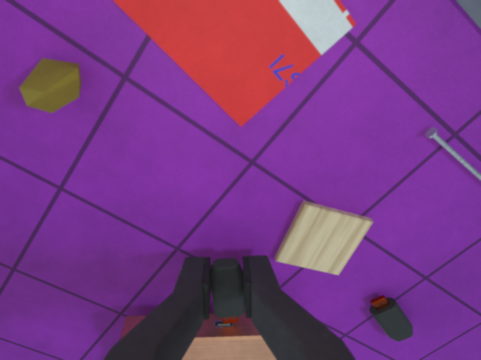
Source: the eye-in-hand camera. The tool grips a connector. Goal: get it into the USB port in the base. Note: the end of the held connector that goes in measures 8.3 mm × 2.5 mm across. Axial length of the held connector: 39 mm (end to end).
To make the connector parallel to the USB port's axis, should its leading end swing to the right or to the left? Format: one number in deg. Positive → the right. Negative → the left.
-2
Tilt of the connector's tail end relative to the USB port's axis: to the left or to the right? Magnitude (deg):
left, 2°
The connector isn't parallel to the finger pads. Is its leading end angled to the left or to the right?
right
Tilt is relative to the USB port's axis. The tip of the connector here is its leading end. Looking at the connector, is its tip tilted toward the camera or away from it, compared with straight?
toward
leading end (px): (230,321)
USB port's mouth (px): (223,323)
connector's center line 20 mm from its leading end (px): (227,292)
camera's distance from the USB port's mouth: 18.7 cm
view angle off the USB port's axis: 37°
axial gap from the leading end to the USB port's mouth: 1.6 mm
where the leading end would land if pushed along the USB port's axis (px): (230,323)
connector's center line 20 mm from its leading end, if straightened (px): (229,294)
